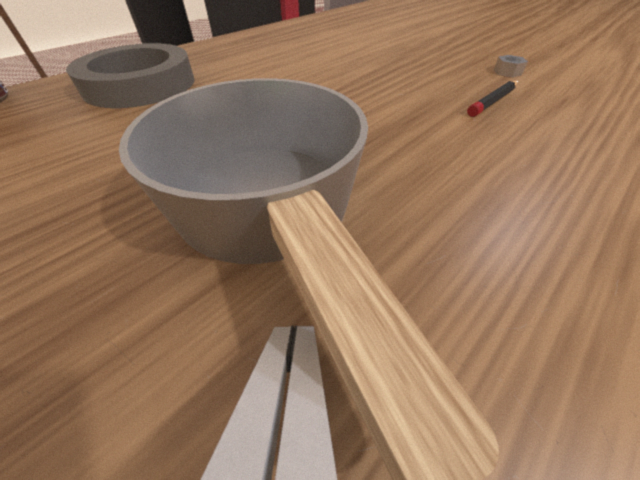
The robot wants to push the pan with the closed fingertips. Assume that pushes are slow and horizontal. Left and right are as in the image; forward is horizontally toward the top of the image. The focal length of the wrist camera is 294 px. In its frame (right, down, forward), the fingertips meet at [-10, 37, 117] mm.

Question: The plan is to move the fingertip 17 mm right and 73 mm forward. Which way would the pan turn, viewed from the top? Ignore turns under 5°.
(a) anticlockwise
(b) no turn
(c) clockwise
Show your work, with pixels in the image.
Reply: The push goes from [294, 332] to [332, 208].
In the image, it goes mostly up.
The center of mass is at [262, 179]. Projected to the push's height, it's at [264, 192].
The push's line passes right of the center of mass.
Pushing up, right of the center of mass, turns it counterclockwise.
Answer: a

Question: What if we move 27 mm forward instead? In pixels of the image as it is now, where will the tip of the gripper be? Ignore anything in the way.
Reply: [298, 276]

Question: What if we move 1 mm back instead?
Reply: [294, 335]

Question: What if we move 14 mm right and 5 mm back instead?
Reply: [330, 345]
